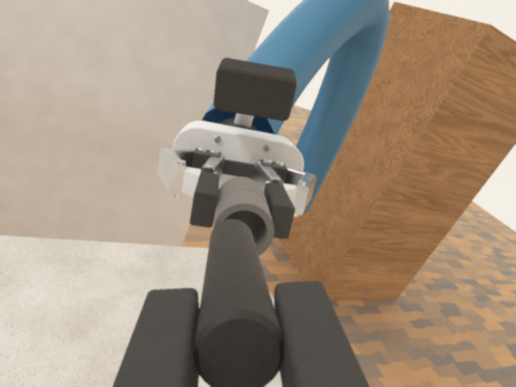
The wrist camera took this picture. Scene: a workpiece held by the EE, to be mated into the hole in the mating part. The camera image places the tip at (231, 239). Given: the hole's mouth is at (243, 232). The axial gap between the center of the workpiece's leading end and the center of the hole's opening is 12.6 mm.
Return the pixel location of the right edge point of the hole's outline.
(267, 230)

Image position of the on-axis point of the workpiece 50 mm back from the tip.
(235, 294)

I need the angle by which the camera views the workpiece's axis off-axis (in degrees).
15°

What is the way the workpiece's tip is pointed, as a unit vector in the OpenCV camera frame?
[-0.09, -0.14, 0.99]

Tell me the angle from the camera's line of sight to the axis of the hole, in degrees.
24°

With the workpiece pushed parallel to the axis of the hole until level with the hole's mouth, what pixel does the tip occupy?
(231, 226)

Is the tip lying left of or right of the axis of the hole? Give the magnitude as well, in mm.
Left, 5.0 mm

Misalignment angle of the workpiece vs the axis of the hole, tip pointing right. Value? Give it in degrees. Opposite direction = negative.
-1

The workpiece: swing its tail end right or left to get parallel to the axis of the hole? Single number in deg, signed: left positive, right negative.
1

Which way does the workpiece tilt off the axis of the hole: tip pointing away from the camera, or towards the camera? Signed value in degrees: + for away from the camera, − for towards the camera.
9

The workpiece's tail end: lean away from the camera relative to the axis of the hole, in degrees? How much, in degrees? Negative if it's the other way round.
-9

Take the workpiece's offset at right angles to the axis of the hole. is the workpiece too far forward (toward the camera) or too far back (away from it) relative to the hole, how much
too far forward, 3.1 mm

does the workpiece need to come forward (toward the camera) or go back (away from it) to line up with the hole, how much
back, 3.1 mm
